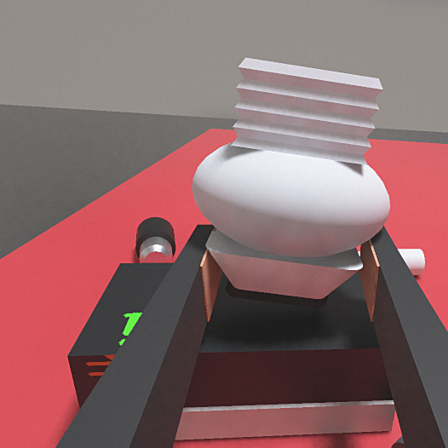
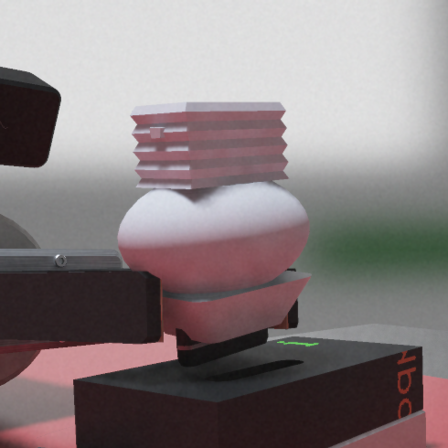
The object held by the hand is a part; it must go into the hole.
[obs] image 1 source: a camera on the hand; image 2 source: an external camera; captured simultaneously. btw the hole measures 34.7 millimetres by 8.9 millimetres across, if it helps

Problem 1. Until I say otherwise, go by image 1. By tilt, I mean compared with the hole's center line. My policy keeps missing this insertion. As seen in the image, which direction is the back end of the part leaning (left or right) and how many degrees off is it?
Right, 6 degrees
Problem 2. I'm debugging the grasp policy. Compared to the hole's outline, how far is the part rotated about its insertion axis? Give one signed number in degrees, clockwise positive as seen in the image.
5°
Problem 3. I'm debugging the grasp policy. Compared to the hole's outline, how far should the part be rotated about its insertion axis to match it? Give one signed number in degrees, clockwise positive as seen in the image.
-5°
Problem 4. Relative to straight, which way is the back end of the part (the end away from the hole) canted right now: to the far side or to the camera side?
Far side
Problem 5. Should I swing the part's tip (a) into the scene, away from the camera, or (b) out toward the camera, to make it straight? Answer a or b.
a
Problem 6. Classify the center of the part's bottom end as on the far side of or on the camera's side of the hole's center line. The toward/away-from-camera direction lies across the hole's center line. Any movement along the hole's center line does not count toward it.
camera's side
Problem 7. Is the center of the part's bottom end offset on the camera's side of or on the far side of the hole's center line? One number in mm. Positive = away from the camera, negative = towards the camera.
-12
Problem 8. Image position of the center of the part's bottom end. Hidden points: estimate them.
[276, 298]
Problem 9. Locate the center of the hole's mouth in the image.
[277, 287]
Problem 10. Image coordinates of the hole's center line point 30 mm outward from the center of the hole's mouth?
[279, 203]
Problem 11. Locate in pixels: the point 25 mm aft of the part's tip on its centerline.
[287, 222]
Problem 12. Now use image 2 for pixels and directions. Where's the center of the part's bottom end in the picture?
[225, 352]
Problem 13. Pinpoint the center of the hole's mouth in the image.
[257, 369]
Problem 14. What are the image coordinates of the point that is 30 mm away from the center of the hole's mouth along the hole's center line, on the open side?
[253, 255]
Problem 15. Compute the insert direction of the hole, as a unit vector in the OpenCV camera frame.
[0.02, 1.00, 0.07]
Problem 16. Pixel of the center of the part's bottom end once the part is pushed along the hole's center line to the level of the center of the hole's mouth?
[225, 365]
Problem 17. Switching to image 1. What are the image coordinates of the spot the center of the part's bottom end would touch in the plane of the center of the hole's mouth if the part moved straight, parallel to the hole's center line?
[276, 308]
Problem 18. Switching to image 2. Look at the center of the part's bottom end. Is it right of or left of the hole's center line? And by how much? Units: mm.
8 mm left
